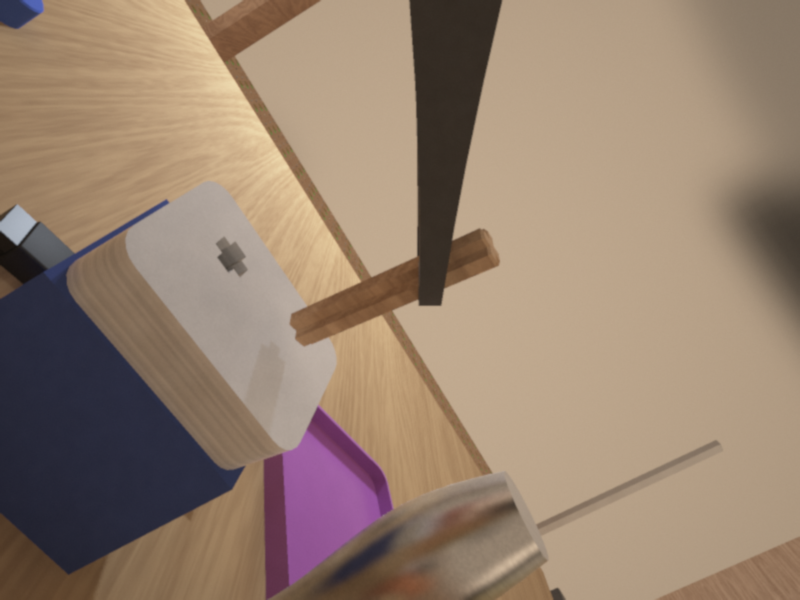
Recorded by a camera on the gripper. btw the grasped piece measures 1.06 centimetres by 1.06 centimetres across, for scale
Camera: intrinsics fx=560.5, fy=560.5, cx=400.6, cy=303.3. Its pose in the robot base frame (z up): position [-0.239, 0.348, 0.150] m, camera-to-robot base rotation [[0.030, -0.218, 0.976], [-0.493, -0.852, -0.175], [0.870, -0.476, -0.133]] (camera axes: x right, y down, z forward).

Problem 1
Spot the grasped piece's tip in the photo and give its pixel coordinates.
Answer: [299, 330]
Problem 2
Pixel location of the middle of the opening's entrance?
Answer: [232, 256]
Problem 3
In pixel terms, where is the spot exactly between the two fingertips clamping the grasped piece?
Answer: [428, 286]
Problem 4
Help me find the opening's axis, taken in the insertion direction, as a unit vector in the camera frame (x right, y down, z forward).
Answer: [-0.85, 0.36, 0.37]
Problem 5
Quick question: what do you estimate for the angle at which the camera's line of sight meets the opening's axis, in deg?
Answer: 55
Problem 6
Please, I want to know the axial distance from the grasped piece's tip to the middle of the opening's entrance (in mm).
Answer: 8.6
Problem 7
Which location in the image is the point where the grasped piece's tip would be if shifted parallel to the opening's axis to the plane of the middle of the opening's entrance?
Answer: [277, 339]
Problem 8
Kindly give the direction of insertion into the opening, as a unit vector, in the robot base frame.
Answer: [0.26, 0.05, -0.96]
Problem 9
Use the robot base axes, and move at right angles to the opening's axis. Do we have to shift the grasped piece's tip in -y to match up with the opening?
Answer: no
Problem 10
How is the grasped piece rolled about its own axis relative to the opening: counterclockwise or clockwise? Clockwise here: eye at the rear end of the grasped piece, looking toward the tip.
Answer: counterclockwise
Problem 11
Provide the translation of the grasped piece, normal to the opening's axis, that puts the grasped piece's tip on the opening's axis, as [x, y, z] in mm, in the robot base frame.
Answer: [0.6, 28.2, 1.5]
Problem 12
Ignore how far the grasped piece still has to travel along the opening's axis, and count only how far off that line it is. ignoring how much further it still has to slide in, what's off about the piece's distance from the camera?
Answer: it's too far
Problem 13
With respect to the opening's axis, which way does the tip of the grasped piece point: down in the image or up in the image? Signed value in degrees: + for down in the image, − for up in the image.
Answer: 0
